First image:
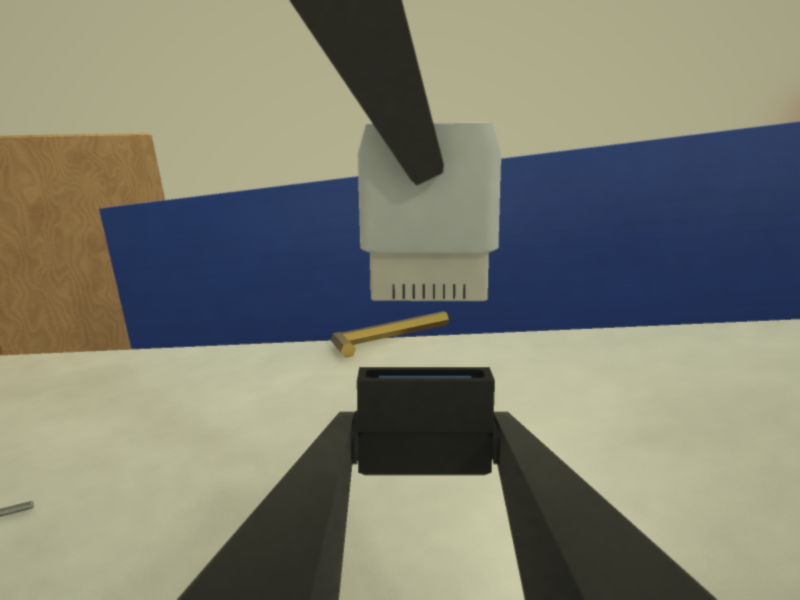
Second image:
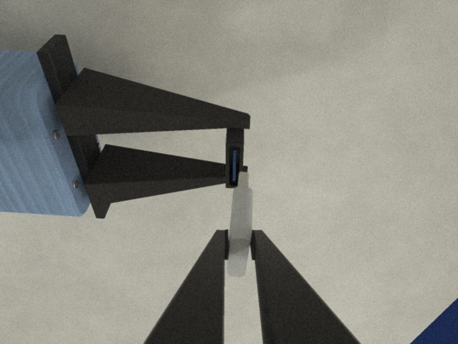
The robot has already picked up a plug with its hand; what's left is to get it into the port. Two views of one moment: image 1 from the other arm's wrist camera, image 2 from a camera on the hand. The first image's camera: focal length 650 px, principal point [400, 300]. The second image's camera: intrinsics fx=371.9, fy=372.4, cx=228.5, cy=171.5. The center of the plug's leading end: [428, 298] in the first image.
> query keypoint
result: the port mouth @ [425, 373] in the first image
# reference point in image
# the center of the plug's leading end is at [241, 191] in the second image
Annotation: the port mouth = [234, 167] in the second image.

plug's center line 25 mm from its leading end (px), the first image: [429, 187]
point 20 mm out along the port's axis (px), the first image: [425, 288]
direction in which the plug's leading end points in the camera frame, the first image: [0.01, 0.96, 0.27]
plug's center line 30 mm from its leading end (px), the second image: [239, 241]
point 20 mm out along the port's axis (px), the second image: [233, 195]
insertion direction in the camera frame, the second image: [0.03, -0.68, 0.74]
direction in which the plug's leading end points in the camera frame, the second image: [0.07, -0.66, 0.74]
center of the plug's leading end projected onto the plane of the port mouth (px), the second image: [242, 168]
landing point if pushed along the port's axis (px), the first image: [428, 367]
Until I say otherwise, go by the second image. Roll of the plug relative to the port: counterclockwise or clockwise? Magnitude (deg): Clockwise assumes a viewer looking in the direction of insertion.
clockwise, 3°
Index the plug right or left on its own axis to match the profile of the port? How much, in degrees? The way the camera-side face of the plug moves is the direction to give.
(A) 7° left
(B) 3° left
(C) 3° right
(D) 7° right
B
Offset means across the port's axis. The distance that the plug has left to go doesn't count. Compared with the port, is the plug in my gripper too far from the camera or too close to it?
It's too far from the camera.
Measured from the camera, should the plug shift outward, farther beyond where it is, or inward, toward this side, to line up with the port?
Inward
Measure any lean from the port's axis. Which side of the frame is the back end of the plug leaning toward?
Left
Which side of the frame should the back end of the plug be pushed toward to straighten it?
Right
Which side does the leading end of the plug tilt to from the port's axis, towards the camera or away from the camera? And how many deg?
away, 1°
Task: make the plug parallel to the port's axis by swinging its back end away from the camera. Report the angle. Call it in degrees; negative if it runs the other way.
1
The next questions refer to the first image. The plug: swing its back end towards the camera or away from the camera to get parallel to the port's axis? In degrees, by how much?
away, 2°
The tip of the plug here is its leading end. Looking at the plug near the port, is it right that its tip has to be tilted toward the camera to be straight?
Yes
